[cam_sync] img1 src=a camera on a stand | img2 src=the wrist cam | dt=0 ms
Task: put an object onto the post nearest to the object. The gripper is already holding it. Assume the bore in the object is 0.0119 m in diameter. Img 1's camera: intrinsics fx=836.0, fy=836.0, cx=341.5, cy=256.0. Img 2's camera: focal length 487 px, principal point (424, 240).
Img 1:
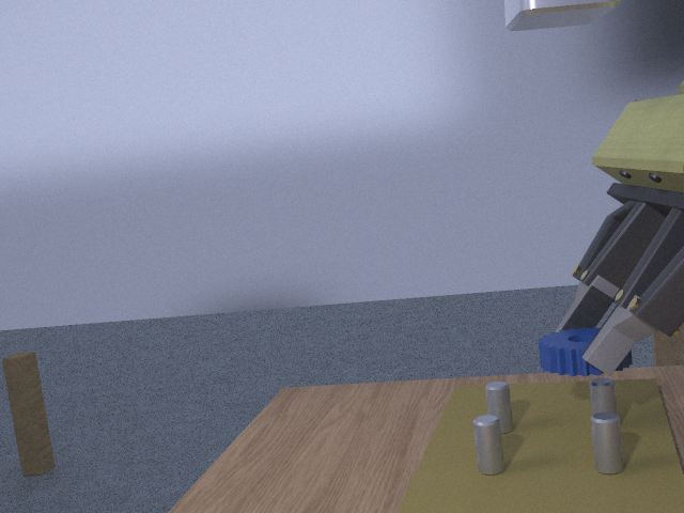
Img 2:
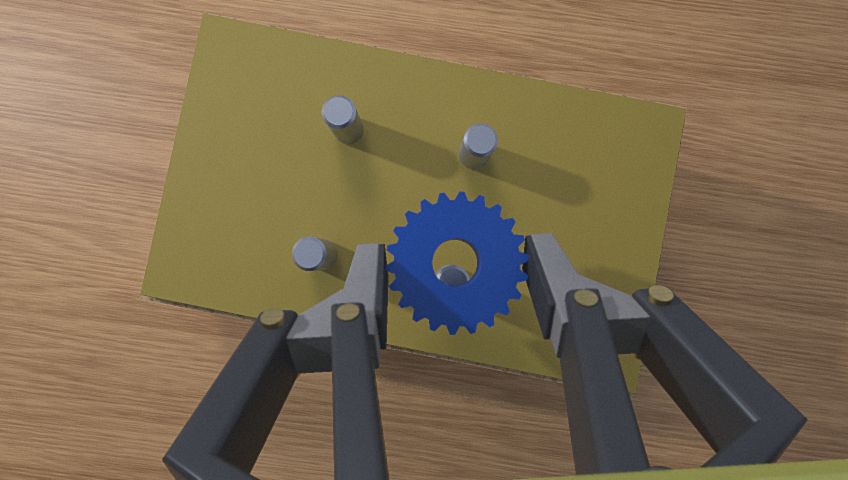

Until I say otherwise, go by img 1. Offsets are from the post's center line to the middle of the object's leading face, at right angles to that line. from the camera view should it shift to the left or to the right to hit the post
to the right

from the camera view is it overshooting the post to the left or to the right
to the left

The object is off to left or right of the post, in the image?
Left
